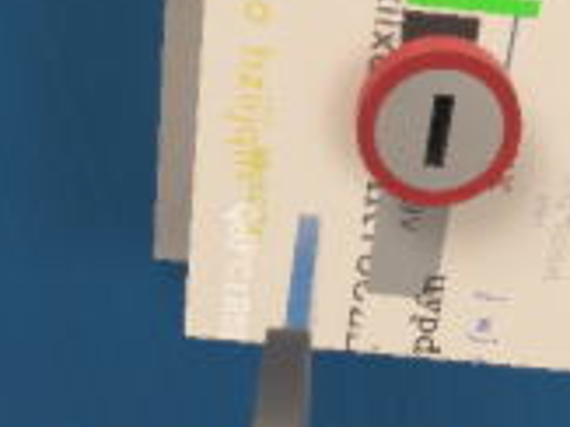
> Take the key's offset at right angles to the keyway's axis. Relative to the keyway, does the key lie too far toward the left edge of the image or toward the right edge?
It lies too far toward the left edge.
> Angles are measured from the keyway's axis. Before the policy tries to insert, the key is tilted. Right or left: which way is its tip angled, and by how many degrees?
Right, 3 degrees
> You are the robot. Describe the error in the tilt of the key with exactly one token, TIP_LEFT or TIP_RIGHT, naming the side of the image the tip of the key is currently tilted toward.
TIP_RIGHT
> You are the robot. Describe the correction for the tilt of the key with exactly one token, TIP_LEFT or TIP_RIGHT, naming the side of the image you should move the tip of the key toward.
TIP_LEFT
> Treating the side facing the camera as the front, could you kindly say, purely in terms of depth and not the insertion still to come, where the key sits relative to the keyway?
In front of it
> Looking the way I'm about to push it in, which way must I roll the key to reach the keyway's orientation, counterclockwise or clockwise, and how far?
Clockwise, 5°.
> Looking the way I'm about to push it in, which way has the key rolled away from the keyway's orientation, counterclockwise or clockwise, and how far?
Counterclockwise, 5°.
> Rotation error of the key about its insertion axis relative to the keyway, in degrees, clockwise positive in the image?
-5
